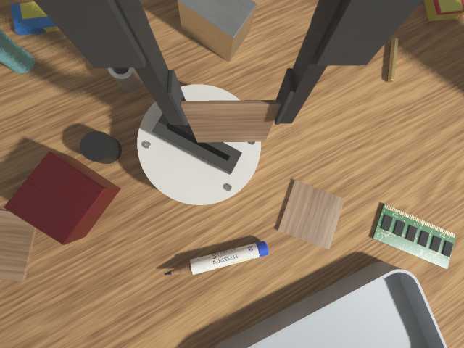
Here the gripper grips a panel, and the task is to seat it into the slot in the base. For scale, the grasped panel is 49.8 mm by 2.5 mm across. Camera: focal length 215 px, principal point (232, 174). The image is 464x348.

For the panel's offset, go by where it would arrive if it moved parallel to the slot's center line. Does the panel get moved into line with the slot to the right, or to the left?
left
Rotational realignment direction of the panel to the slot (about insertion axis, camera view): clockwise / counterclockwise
clockwise
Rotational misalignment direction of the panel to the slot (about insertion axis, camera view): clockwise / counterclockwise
counterclockwise
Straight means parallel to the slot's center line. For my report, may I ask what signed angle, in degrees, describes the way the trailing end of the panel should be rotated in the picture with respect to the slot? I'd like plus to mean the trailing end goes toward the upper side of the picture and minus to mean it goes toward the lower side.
-8°
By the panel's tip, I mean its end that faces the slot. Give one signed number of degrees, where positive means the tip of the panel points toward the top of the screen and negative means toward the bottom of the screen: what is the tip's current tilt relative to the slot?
-8
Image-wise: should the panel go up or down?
Down
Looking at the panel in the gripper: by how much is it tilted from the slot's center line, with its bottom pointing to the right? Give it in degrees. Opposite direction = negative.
7
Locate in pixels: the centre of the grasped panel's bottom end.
(231, 140)
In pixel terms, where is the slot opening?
(198, 142)
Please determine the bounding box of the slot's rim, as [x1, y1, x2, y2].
[165, 122, 230, 161]
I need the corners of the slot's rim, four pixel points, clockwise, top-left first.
(168, 122), (230, 156), (227, 161), (165, 127)
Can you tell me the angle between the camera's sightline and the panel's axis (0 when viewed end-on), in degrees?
21°
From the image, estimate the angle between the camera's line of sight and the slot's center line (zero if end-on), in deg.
13°
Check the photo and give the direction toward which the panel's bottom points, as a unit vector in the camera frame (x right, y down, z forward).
[0.00, 0.21, 0.98]
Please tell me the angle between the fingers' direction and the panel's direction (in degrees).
0°
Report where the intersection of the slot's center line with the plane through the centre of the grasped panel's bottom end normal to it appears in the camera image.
(197, 141)
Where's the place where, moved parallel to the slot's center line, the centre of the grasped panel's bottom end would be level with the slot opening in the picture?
(230, 141)
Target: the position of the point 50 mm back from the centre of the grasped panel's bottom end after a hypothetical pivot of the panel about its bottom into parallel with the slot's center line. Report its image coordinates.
(242, 117)
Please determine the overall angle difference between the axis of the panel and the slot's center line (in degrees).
10°
